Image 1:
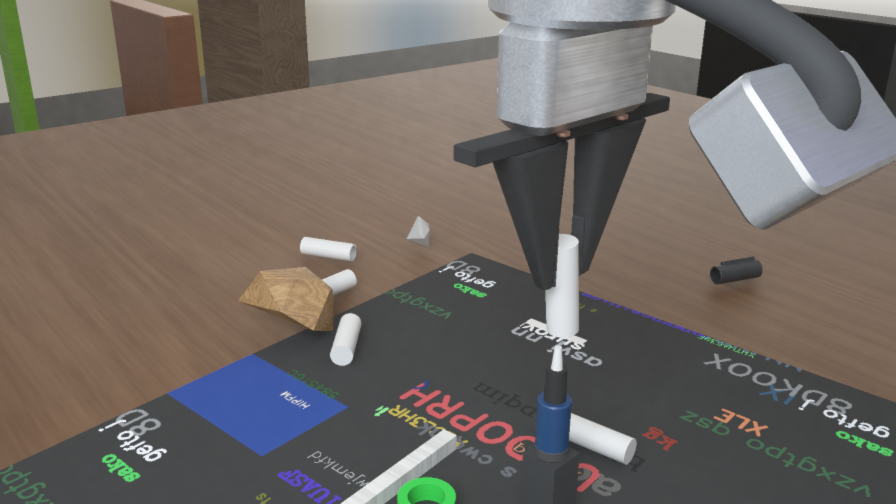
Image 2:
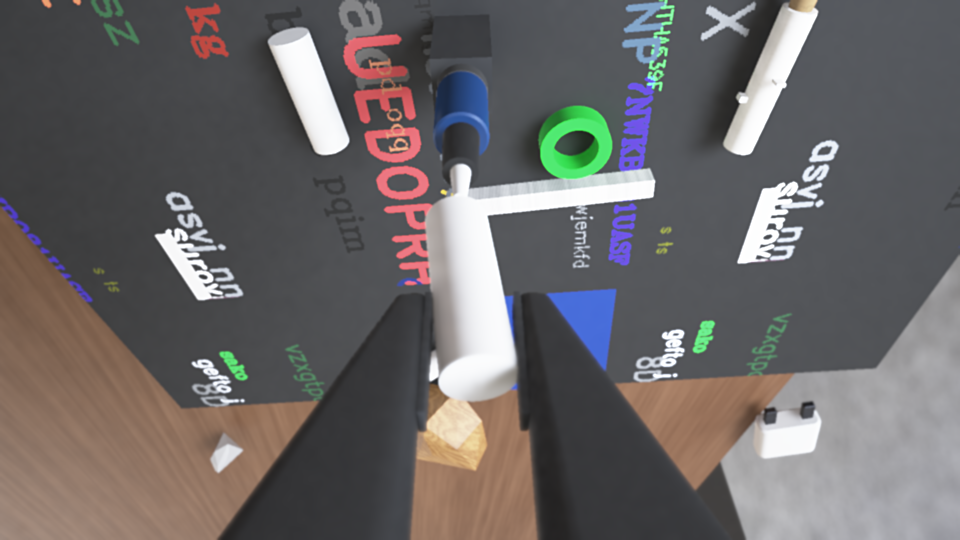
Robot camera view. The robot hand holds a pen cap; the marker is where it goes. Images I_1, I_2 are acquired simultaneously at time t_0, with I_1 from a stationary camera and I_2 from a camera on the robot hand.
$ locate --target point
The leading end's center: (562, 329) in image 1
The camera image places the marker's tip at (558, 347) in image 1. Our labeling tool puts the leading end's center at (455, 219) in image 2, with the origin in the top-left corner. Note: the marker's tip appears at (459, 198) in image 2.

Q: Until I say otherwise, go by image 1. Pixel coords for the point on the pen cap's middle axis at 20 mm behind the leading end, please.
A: (562, 287)
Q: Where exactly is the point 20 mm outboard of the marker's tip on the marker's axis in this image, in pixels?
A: (561, 304)
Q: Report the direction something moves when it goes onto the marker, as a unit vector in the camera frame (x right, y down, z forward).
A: [-0.01, 0.92, 0.39]
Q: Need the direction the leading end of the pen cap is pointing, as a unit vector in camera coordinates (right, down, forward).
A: [0.08, 0.88, 0.46]
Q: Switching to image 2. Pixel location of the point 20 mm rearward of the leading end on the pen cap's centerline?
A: (465, 287)
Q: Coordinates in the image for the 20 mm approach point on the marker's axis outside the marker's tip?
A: (458, 259)
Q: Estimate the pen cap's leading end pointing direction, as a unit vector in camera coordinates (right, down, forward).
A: [-0.13, -0.71, 0.70]
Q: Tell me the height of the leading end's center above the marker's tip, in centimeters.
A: 0.89
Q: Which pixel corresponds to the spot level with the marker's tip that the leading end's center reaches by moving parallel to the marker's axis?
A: (456, 194)
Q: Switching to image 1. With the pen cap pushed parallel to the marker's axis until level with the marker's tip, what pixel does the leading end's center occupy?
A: (561, 347)
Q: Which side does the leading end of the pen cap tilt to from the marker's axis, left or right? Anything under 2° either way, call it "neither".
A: Right
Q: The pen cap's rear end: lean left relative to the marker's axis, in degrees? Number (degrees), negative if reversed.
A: +4
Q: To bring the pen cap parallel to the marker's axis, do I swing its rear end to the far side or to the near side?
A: Far side
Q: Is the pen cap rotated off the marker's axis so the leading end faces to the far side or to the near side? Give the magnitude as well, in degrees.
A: 5° to the far side
